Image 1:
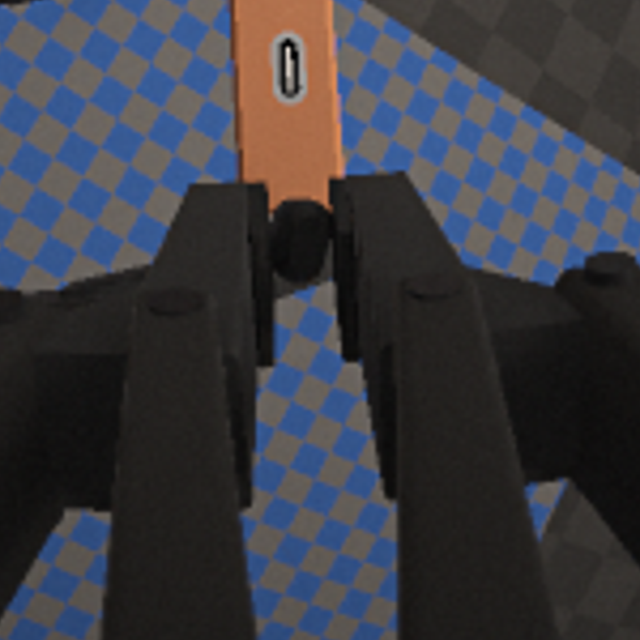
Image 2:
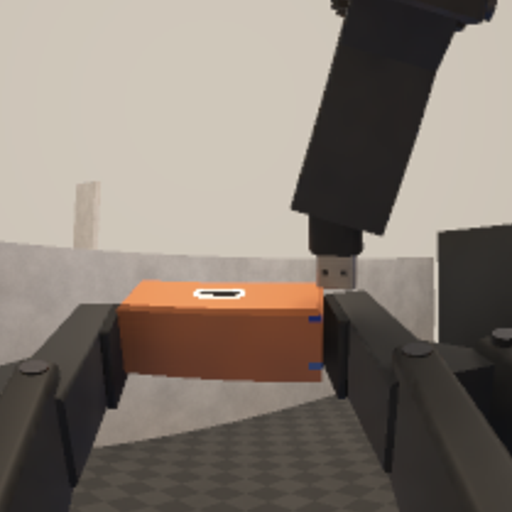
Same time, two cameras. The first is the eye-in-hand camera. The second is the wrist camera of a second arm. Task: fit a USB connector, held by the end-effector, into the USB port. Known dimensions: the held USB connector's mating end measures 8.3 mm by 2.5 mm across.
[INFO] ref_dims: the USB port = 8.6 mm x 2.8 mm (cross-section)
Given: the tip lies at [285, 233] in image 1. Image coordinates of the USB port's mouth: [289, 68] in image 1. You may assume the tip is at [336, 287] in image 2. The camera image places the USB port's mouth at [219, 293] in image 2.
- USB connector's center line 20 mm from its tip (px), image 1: [304, 242]
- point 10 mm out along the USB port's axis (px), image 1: [288, 60]
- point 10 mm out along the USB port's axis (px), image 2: [216, 247]
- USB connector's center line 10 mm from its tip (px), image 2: [335, 238]
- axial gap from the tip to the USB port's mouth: 2.0 mm
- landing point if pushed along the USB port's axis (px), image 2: [336, 297]
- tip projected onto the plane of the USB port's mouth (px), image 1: [285, 232]

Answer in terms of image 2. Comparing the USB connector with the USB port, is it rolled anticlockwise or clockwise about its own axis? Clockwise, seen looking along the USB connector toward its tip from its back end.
clockwise

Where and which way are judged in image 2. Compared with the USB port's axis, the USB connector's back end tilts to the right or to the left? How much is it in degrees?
right, 1 degree

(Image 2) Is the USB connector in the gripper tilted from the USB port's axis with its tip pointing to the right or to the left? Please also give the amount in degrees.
left, 1 degree

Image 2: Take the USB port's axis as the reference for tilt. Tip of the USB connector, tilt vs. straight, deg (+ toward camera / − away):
7°

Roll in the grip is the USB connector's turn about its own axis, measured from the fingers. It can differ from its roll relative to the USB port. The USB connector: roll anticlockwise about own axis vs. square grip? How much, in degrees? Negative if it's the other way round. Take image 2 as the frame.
-17

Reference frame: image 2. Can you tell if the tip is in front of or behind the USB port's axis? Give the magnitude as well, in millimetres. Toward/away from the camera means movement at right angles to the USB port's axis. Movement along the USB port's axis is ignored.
in front, 4.5 mm

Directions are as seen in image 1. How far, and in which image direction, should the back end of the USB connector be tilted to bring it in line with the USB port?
7° to the left
